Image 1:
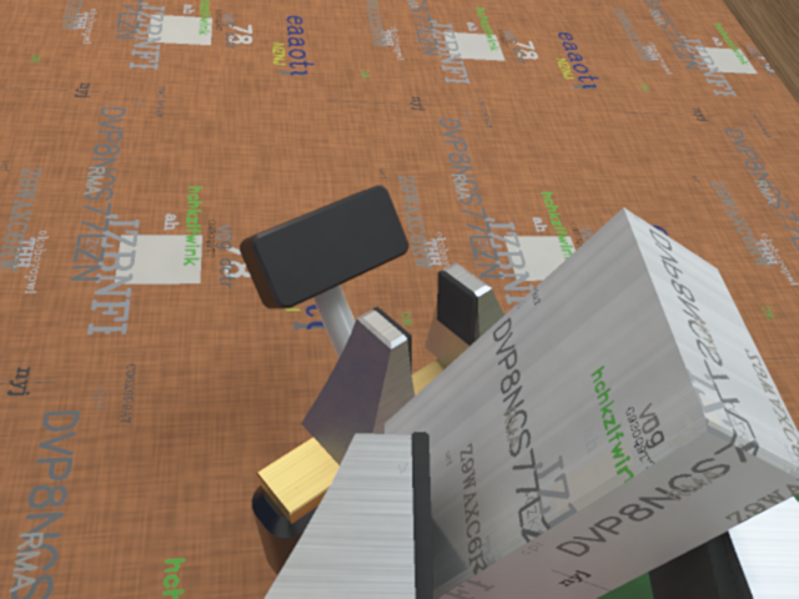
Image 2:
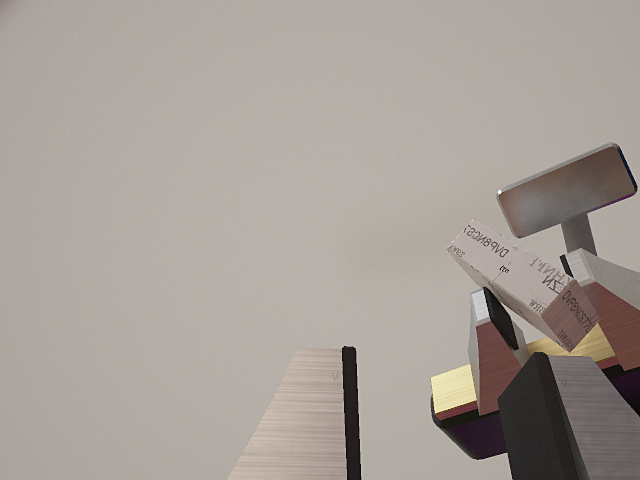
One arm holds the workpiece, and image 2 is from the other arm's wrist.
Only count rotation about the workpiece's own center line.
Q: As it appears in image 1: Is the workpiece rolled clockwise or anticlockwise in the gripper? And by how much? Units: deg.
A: Clockwise, 31°
